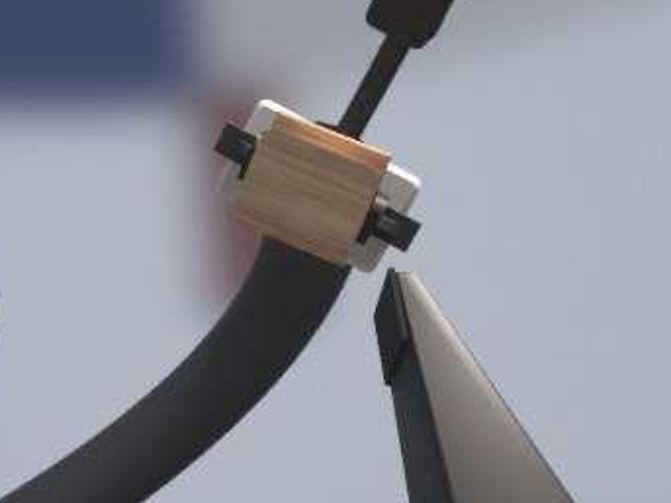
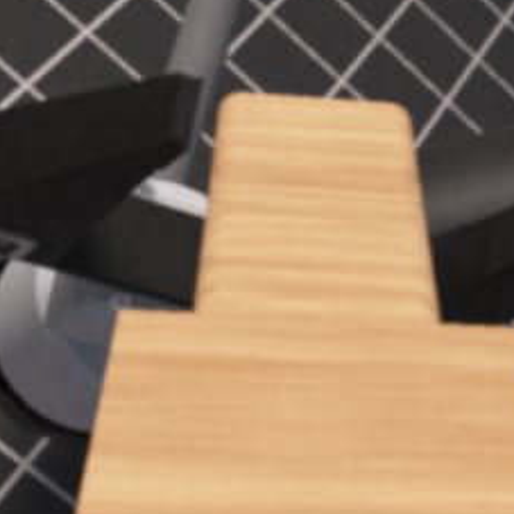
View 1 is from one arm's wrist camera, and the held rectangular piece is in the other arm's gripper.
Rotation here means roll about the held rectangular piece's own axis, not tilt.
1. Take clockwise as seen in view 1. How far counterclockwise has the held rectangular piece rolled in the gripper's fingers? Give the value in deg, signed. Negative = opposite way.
5.7

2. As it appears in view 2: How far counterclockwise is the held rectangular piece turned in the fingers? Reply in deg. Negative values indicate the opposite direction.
-5.7

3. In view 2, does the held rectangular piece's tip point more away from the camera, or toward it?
away

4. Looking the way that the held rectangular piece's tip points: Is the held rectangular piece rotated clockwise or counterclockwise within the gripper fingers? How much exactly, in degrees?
clockwise, 5.7°
